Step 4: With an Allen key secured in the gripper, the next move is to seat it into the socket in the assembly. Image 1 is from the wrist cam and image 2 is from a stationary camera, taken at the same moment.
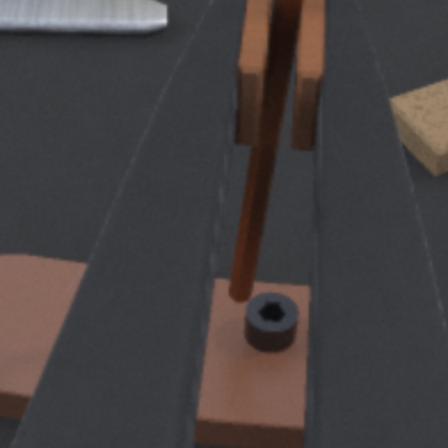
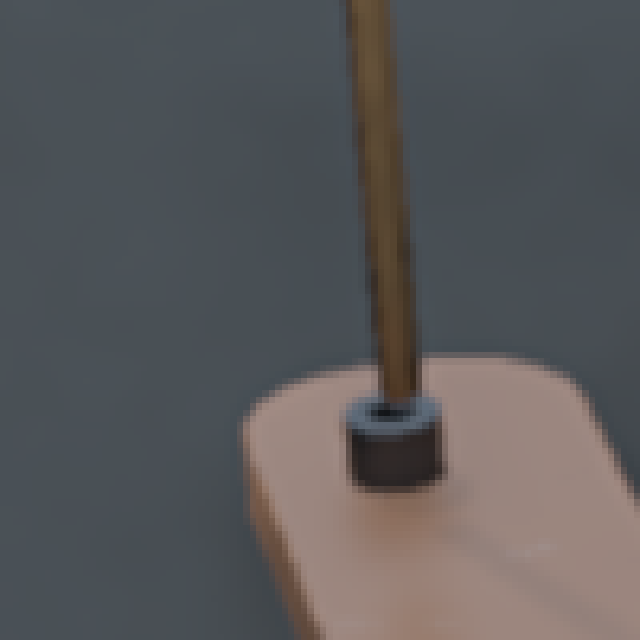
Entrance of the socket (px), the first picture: x=272, y=311
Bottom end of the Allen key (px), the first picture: x=239, y=295
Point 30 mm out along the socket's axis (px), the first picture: x=287, y=151
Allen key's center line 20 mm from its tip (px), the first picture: x=257, y=192
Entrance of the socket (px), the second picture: x=391, y=411
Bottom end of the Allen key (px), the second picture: x=401, y=396
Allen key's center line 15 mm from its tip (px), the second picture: x=384, y=197
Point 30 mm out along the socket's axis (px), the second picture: x=358, y=21
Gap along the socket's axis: 3.1 mm
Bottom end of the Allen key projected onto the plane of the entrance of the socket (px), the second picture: x=404, y=435
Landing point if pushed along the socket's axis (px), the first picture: x=239, y=309

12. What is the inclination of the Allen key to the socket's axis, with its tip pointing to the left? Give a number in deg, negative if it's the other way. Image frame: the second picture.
0

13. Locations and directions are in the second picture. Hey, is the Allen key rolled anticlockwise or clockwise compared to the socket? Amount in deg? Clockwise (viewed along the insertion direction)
Can't tell exactly from this view: somewhere between 12 degrees clockwise and 18 degrees anticlockwise. I'd look again from closer, or from another side.

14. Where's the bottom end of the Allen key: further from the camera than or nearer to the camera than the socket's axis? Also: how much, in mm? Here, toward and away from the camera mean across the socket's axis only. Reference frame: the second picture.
4.4 mm nearer

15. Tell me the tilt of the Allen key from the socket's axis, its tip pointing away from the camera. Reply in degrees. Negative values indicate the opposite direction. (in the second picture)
-4

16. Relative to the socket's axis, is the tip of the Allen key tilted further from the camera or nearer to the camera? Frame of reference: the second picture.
Nearer
